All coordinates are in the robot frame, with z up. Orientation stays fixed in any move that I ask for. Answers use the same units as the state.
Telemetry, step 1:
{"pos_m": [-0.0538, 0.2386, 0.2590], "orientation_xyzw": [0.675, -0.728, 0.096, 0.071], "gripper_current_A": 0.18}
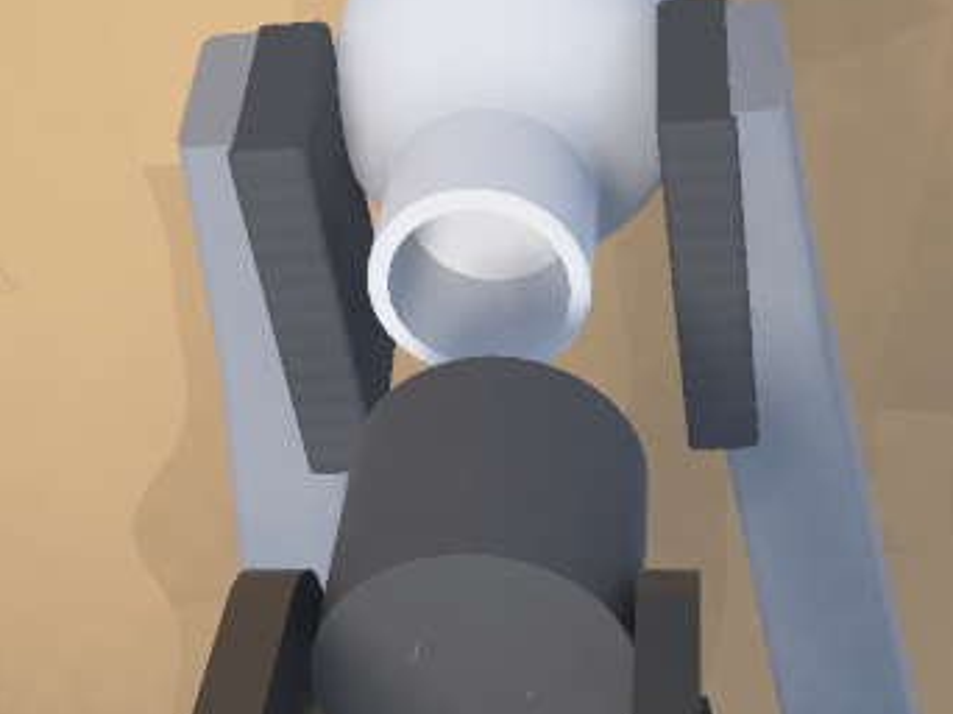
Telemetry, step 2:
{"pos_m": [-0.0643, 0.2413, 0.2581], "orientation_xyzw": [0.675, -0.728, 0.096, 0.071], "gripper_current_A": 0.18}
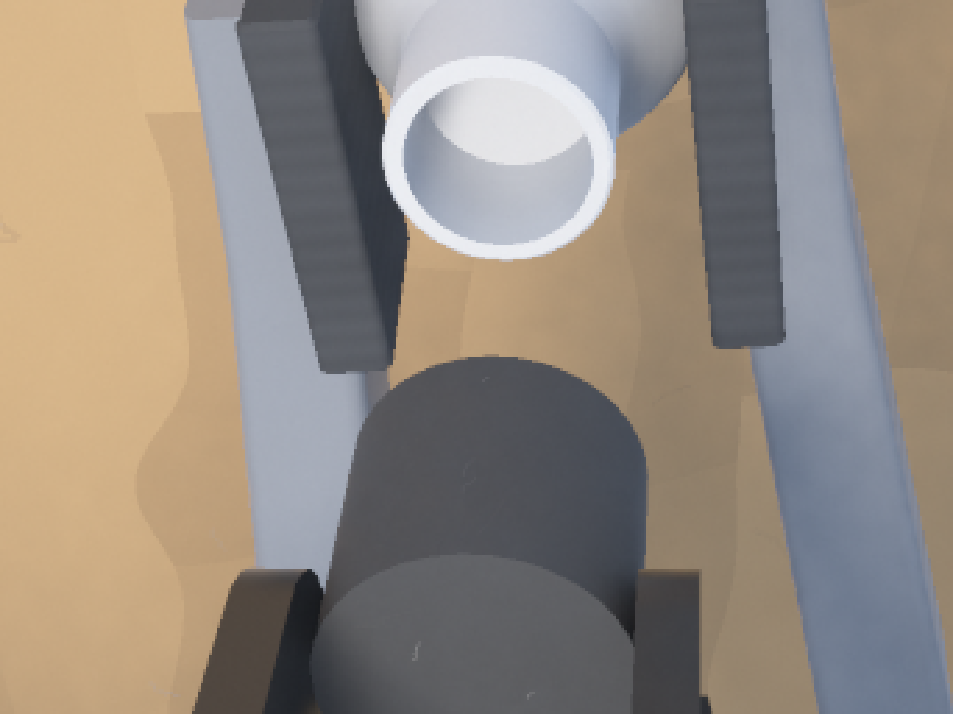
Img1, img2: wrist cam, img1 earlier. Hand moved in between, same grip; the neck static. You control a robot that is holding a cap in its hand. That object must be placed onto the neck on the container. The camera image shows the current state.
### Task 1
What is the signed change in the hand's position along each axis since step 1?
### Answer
[-0.0105, 0.0027, -0.0009]

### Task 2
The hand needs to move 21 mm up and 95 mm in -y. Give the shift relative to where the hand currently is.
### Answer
[0.0000, -0.0950, 0.0210]
